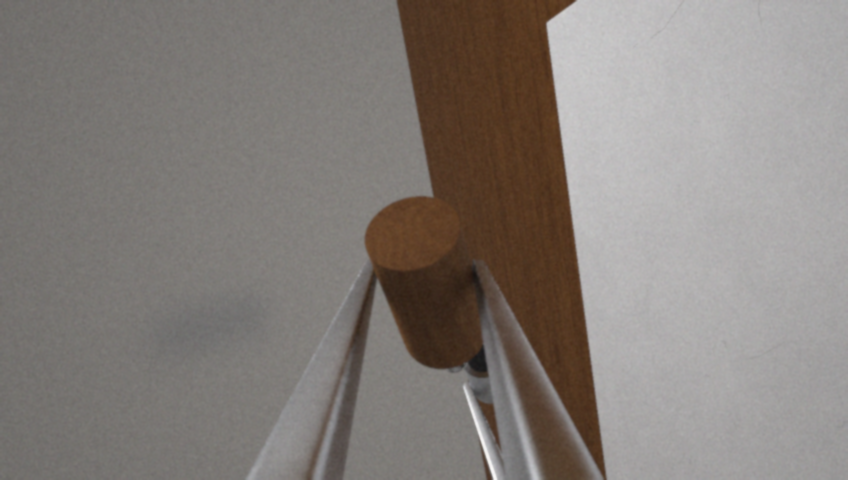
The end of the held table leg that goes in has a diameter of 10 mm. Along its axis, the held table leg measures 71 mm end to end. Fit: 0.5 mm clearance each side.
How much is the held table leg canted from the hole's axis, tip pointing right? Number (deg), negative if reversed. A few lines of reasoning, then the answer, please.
Tip at [454, 360]
50 mm back along its center line: [428, 282]
If it were straight, that would be at [422, 282]
The difference has a component of 6.3 px right
At about 3.69 px/mm, that's 6.3 / 3.69 = 1.7 mm
Its tail end leans asin(1.7 / 50) = 2° that way, so its tip points left
Answer: -2
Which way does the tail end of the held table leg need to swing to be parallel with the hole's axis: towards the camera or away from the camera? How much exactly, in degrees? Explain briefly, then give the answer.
If it were straight, the held table leg would be seen about 26° from end-on
It's seen about 25° from end-on
Its tail end leans 26 - 25 = 1° towards the camera, so its tip points away from the camera
Answer: Away, 1°
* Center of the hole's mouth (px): [482, 357]
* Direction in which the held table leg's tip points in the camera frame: [0.19, 0.63, 0.75]
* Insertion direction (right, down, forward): [0.23, 0.63, 0.74]
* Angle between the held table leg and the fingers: 66°
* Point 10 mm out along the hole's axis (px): [478, 345]
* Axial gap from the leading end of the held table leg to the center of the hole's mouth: 4.6 mm
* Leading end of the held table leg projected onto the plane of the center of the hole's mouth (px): [456, 365]
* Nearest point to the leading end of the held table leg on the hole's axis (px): [480, 352]
